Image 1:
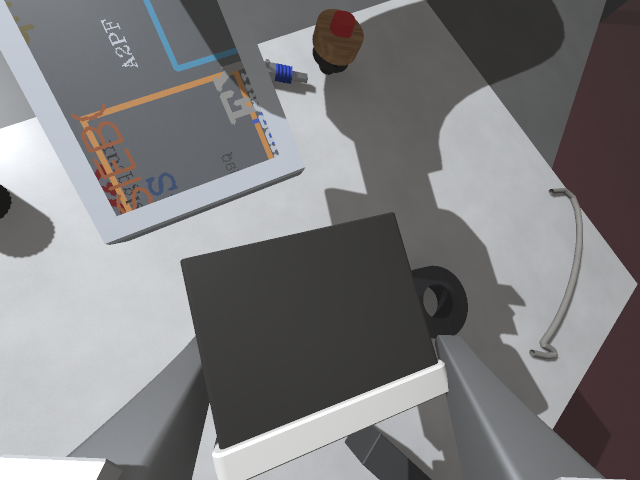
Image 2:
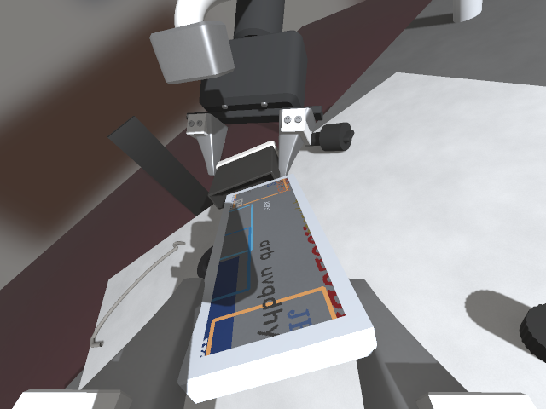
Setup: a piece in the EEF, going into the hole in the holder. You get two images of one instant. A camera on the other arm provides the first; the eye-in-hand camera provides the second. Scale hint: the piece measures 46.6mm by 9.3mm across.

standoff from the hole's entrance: 11.4 mm
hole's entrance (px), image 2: x=243, y=191
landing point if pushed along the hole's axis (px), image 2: x=262, y=180
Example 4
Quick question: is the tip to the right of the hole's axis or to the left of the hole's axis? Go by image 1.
left
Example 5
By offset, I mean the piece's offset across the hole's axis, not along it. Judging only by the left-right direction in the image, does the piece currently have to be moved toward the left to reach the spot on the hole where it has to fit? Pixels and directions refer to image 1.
No
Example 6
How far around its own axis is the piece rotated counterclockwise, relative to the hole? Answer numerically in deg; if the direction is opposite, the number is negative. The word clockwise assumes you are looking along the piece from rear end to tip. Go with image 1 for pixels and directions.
-6
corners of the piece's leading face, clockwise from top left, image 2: x=227, y=195, x=292, y=173, x=296, y=185, x=232, y=205
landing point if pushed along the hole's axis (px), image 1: x=225, y=251
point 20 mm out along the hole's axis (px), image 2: x=240, y=210
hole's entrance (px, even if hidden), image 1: x=293, y=238
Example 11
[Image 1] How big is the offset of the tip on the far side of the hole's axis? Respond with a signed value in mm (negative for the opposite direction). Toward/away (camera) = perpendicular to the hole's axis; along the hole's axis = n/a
-4.4
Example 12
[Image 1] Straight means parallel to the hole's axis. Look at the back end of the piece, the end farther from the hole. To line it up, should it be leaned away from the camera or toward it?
Away
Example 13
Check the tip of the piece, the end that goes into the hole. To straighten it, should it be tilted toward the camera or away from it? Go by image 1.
Toward the camera
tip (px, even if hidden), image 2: x=262, y=190
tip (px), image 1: x=215, y=206
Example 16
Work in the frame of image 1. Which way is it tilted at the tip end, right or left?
right
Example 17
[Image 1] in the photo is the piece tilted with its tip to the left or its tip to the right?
right
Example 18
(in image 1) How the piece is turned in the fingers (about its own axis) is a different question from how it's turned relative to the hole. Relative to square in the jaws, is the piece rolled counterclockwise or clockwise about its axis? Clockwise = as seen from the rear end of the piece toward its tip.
counterclockwise
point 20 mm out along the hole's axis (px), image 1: x=276, y=167
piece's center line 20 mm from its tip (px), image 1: x=177, y=124
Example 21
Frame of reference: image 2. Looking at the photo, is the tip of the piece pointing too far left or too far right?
It's pointing too far left.
